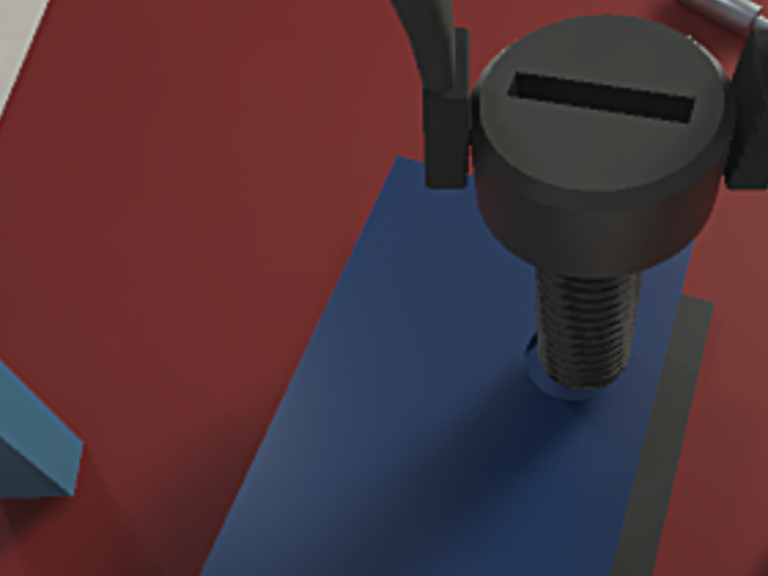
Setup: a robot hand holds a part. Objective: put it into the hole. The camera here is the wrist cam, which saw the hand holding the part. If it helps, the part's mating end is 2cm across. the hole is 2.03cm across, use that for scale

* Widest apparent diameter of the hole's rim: 92 px
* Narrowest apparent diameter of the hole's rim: 79 px
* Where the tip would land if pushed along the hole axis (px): (580, 361)
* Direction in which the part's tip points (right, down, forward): [0.12, 0.45, 0.88]
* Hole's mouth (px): (570, 359)
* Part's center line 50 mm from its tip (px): (592, 202)
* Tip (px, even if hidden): (583, 353)
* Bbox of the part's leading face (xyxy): [541, 318, 625, 389]
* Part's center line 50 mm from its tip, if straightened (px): (627, 204)

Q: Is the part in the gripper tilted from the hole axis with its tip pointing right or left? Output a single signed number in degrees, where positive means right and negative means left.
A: +6
